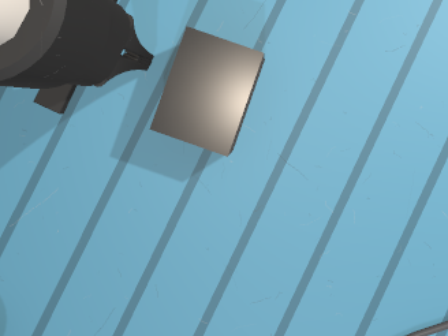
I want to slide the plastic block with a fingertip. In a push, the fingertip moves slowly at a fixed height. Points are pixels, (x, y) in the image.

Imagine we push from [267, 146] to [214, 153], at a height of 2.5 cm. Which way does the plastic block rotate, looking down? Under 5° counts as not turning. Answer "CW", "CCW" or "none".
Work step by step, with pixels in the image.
In the image, it goes mostly left.
The center of mass is at [211, 92].
The push's line passes below the center of mass.
Pushing left, below the center of mass, turns it clockwise.
Answer: CW
